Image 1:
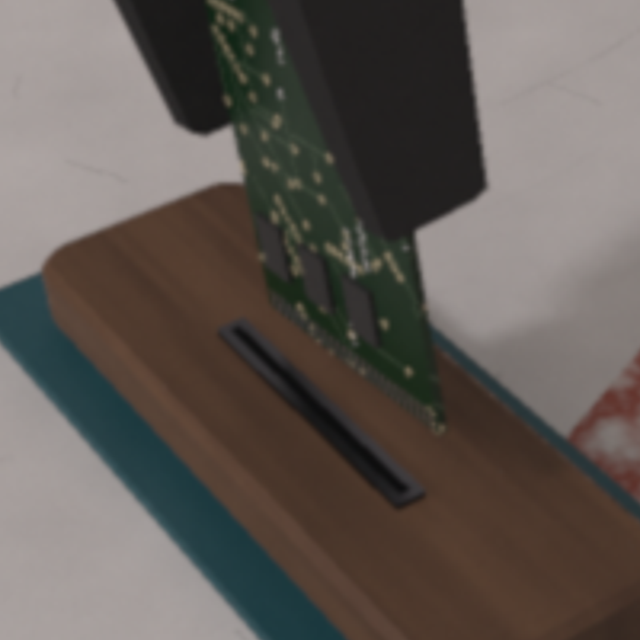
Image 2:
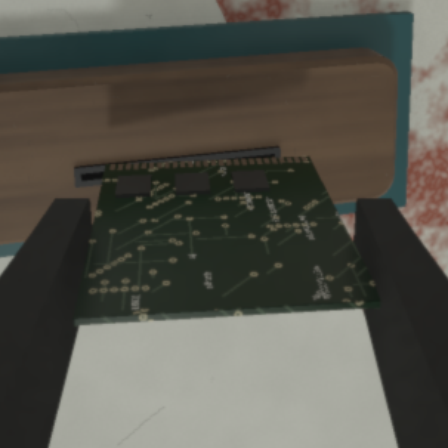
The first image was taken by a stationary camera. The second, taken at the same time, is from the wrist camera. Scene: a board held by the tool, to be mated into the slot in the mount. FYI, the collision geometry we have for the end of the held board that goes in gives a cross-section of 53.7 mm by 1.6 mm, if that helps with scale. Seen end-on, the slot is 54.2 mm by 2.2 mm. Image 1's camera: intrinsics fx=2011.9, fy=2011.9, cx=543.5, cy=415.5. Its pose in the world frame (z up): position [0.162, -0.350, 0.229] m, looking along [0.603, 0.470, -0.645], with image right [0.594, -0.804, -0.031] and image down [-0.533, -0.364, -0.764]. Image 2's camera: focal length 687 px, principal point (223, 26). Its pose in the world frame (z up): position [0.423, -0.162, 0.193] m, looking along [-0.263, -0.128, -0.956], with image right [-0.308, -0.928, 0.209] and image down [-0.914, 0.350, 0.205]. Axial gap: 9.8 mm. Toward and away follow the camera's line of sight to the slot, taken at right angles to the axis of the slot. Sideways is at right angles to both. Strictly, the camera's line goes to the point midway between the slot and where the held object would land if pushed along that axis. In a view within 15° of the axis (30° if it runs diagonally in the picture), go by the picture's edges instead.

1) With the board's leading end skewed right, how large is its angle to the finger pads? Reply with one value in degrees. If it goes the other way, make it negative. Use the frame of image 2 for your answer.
-5

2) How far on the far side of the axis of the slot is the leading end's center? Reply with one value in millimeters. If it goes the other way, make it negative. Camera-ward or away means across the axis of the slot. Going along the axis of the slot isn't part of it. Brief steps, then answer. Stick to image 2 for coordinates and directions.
Image 2: leading end at (208, 162), slot at (180, 167)
Image 1: leading end at (354, 365), slot at (315, 405)
Let g be the gap along the axis, d the offset away from image 2's camera, and s the offset to the right in image 2
s ≈ 7.3 mm
In image 2 it looks 1.6 mm out along the axis: 0.42 g + 0.91 d - 0.04 s = 1.6
In image 1 it looks 5.5 mm out along the axis: 0.77 g - 0.46 d - 0.44 s = 5.5
Solving: g = 9.8 mm, d = -2.5 mm
Final answer: -2.5

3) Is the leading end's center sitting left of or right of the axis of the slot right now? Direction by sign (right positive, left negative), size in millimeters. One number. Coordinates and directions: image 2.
+7.3

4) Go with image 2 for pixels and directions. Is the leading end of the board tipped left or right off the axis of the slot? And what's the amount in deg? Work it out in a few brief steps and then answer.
Leading end at (208, 162)
50 mm back along its center line: (224, 267)
If it were straight, that would be at (257, 264)
The difference has a component of 31.6 px left
At about 5.21 px/mm, that's 31.6 / 5.21 = 6.1 mm
Its rear end leans asin(6.1 / 50) = 7° that way, so its leading end points right
Final answer: 7° right
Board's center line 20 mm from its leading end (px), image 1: (333, 258)
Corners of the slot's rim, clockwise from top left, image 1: (229, 330), (240, 325), (410, 488), (399, 494)
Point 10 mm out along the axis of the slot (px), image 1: (309, 358)
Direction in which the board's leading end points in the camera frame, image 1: [0.11, 0.82, 0.56]
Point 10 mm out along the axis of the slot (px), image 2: (186, 182)
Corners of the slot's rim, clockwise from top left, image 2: (81, 173), (274, 153), (274, 160), (81, 181)
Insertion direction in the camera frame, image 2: [-0.21, -0.20, 0.96]
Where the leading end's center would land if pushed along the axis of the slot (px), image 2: (201, 148)
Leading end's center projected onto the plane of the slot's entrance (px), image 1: (359, 412)
